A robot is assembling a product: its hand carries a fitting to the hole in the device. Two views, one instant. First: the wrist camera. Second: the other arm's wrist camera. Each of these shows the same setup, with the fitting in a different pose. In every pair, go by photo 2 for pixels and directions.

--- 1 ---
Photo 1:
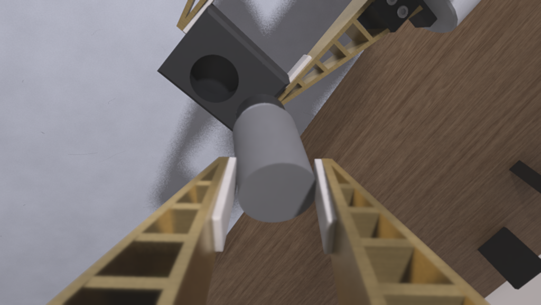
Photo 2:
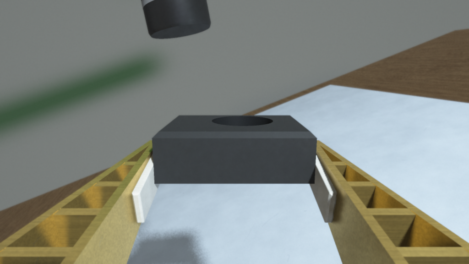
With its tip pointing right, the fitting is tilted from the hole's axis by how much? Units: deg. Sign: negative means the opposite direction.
11
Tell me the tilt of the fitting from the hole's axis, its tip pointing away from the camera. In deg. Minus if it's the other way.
-2
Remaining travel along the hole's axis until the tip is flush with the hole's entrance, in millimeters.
29.9 mm

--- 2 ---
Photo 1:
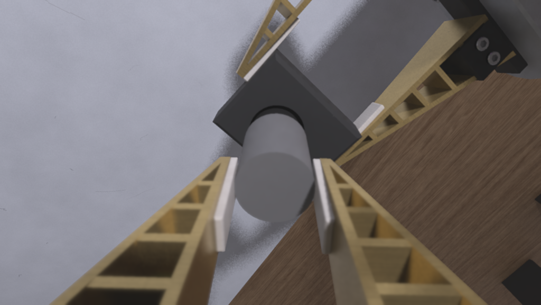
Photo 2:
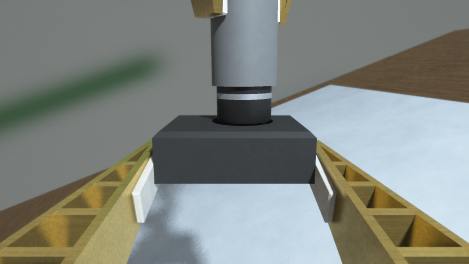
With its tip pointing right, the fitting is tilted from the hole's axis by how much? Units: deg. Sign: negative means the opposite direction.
0
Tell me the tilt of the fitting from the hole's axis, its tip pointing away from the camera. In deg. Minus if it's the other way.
0
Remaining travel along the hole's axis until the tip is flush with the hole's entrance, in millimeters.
0.3 mm

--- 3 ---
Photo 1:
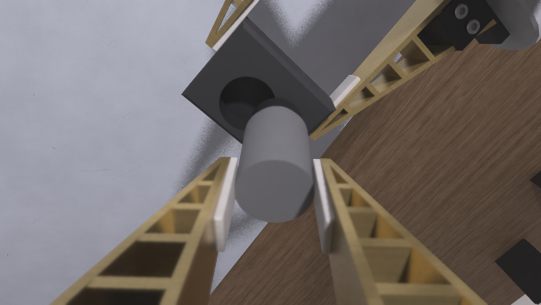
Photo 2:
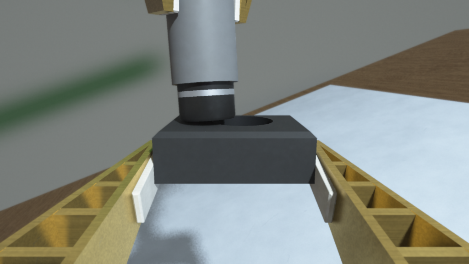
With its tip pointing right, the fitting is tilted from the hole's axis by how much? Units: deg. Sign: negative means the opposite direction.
3
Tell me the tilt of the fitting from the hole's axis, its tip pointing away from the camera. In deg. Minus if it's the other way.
-5
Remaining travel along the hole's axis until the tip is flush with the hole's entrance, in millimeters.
1.1 mm
